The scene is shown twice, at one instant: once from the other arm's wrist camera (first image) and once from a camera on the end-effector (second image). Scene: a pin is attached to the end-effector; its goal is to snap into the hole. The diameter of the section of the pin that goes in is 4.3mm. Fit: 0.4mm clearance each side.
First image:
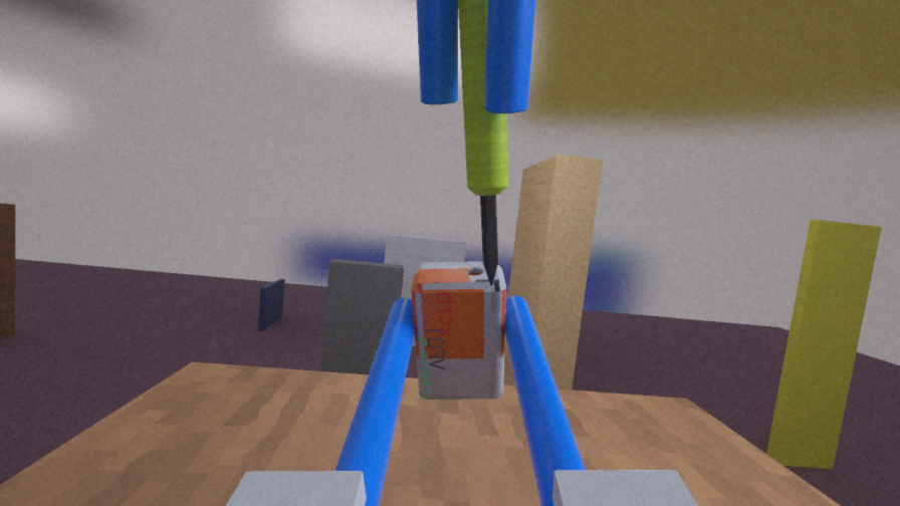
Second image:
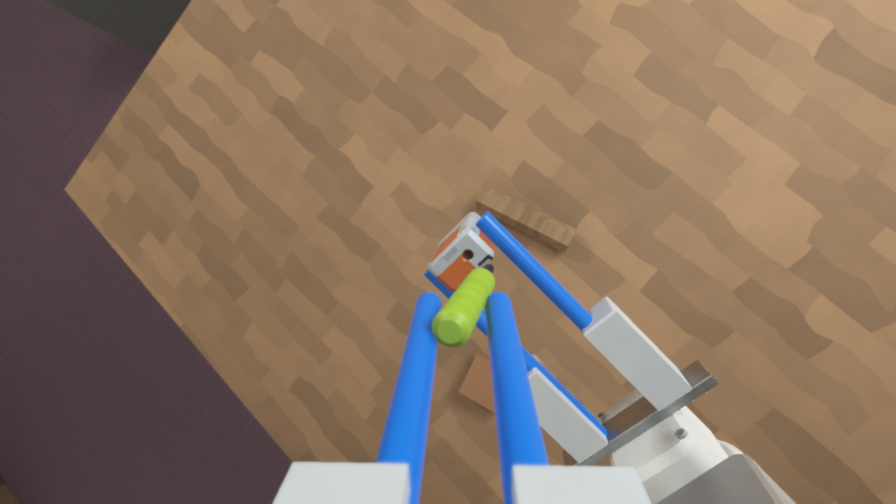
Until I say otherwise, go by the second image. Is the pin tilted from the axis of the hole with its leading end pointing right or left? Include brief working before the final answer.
Leading end at (491, 265)
50 mm back along its center line: (468, 301)
If it were straight, that would be at (488, 314)
The difference has a component of 21.9 px left
At about 3.11 px/mm, that's 21.9 / 3.11 = 7.0 mm
Its rear end leans asin(7.0 / 50) = 8° that way, so its leading end points right
Final answer: right
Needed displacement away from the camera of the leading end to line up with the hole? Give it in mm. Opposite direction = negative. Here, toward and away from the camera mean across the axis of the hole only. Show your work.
The second image: leading end at (491, 265), hole at (467, 255)
The first image: leading end at (491, 285), hole at (474, 271)
Let g be the gap along the axis, d the offset away from the second image's camera, and s the offset to the right in the second image
s ≈ 10.9 mm
In the second image it looks 1.7 mm out along the axis: 0.31 g + 0.95 d - 0.1 s = 1.7
In the first image it looks -3.9 mm out along the axis: 0.91 g - 0.26 d - 0.33 s = -3.9
Solving: g = 0.5 mm, d = 2.8 mm
Final answer: -2.8
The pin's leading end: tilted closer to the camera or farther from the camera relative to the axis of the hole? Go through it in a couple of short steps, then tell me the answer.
If it were straight, the pin would be seen about 19° from end-on
It's seen about 16° from end-on
Its rear end leans 19 - 16 = 3° closer to the camera, so its leading end points farther from the camera
Final answer: farther
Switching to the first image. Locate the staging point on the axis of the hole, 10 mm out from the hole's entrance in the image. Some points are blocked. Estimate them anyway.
(474, 240)
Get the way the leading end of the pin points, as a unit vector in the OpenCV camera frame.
[0.06, 0.97, 0.24]
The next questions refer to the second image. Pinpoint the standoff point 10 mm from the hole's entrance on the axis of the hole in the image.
(466, 262)
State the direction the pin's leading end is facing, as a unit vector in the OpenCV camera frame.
[0.25, -0.21, 0.95]
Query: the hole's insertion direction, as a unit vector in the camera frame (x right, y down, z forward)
[0.12, -0.29, 0.95]
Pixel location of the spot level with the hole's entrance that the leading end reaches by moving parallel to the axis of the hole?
(491, 264)
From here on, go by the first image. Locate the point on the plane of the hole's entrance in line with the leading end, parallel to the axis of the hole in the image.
(491, 286)
